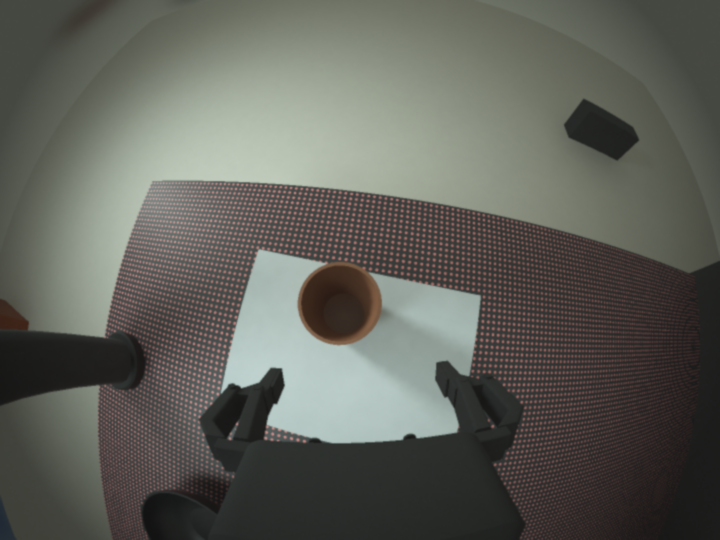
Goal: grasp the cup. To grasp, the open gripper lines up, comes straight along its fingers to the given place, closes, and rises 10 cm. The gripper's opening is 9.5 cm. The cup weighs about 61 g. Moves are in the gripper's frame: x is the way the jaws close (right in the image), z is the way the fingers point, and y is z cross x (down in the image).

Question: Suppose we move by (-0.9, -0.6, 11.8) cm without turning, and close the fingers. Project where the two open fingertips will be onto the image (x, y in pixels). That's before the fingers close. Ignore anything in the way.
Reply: (301, 313) and (395, 309)

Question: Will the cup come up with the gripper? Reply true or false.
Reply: true
